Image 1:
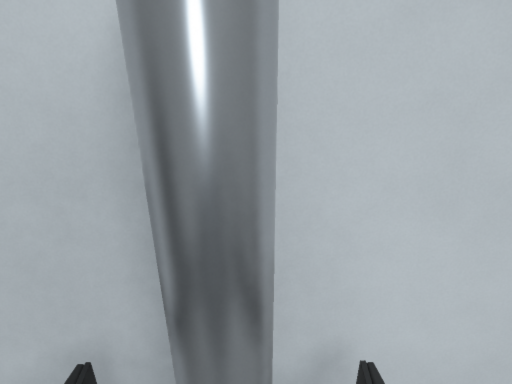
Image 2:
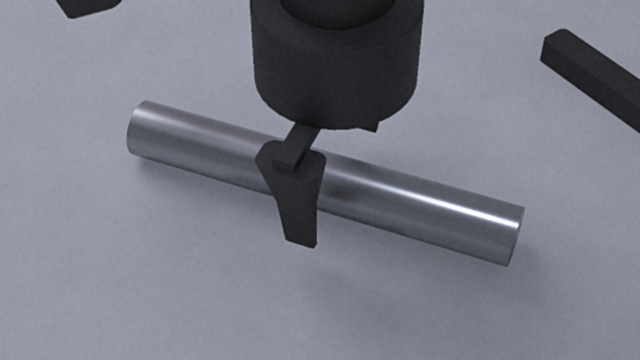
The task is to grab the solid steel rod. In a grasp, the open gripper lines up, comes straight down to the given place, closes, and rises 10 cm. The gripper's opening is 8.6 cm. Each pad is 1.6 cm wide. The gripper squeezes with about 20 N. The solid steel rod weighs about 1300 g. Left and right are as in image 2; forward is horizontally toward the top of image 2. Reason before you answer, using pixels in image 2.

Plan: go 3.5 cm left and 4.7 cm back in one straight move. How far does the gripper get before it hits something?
Path of the gripper's tip: [334, 181] to [264, 250]
Height above the table: 1.7 cm to 1.7 cm
After 3.0 cm, a finger hits the solid steel rod at [344, 163].
Answer: About 3.0 cm
